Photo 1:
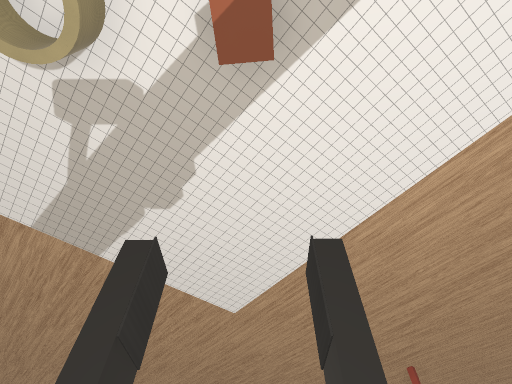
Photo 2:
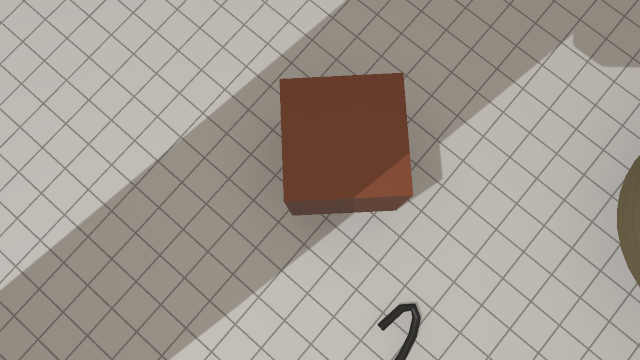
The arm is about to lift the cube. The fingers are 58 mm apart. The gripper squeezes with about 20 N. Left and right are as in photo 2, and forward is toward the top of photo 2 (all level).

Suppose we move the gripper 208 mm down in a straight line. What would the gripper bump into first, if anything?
Nothing
